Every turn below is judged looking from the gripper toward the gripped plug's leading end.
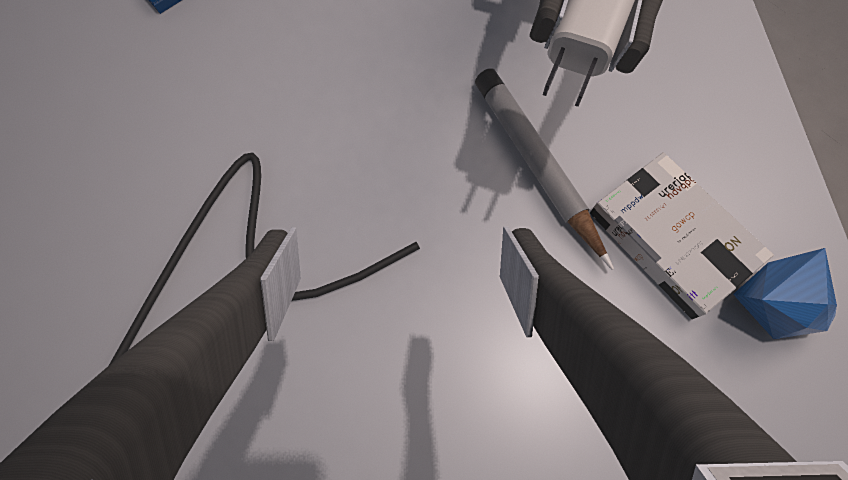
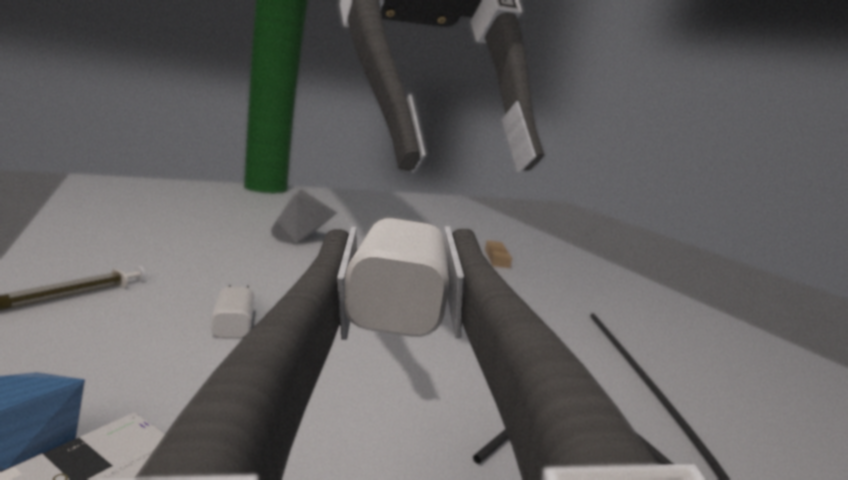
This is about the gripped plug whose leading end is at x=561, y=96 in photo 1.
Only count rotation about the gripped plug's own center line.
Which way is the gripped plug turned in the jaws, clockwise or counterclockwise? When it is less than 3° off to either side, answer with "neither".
clockwise
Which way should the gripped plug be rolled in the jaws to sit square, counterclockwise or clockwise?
counterclockwise
